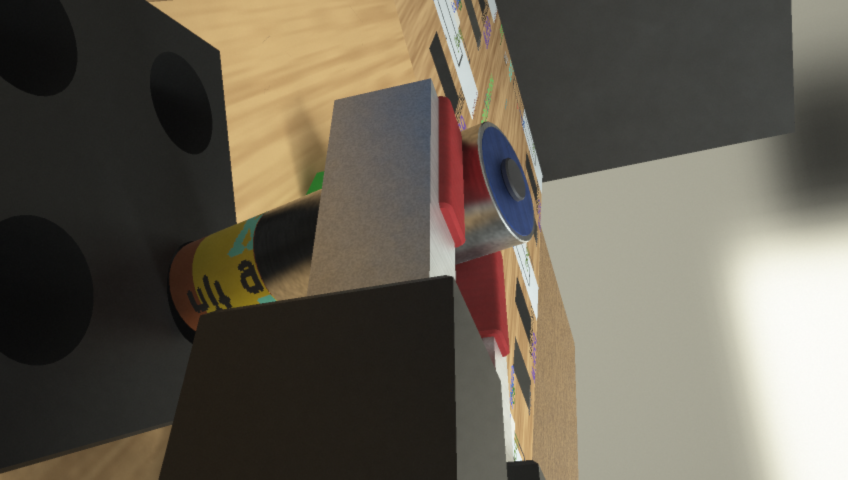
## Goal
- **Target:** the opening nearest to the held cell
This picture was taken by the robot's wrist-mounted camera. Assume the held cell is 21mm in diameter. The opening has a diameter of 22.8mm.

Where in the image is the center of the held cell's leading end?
(209, 289)
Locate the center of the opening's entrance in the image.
(200, 293)
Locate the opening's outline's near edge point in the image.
(167, 299)
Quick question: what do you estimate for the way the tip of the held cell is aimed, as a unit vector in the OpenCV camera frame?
[-0.85, 0.29, 0.44]
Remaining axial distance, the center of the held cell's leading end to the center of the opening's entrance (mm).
2.7 mm
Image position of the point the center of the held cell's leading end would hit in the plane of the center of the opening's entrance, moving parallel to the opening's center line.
(198, 291)
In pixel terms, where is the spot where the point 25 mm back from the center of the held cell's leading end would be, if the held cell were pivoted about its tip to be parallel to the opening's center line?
(318, 271)
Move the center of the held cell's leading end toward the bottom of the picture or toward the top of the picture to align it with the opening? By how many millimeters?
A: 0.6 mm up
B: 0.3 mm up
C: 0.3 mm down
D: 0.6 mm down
D
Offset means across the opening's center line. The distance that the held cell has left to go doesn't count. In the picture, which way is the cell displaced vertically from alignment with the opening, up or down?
Up
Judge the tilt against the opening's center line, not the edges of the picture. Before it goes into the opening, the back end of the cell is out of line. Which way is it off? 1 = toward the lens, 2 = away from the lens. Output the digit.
1
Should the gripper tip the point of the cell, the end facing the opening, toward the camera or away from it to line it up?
Toward the camera
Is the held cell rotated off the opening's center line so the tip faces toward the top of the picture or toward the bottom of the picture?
down
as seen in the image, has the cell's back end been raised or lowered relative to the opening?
it's been raised.
